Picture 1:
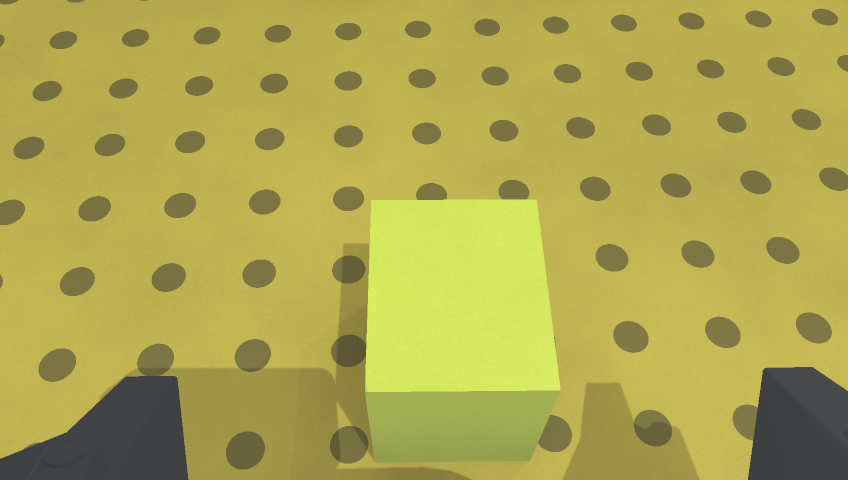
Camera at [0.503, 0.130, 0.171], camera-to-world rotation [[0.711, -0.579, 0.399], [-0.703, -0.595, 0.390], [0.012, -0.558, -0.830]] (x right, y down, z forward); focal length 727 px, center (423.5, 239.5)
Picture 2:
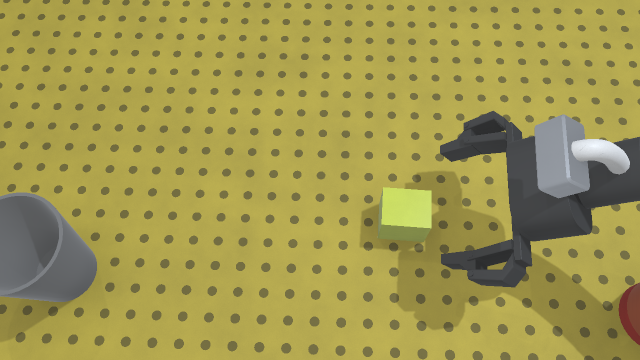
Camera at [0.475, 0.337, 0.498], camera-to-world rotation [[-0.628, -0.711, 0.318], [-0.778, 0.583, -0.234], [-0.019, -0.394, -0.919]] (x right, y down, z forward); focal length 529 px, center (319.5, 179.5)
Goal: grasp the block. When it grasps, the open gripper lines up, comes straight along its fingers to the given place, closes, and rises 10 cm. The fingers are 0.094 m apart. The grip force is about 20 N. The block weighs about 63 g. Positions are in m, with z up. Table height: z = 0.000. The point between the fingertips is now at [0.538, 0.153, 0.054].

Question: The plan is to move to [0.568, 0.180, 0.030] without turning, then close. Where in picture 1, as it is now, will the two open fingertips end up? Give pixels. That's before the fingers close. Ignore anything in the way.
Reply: [256, 293] and [677, 289]

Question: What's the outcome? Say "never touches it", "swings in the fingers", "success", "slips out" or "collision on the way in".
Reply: success
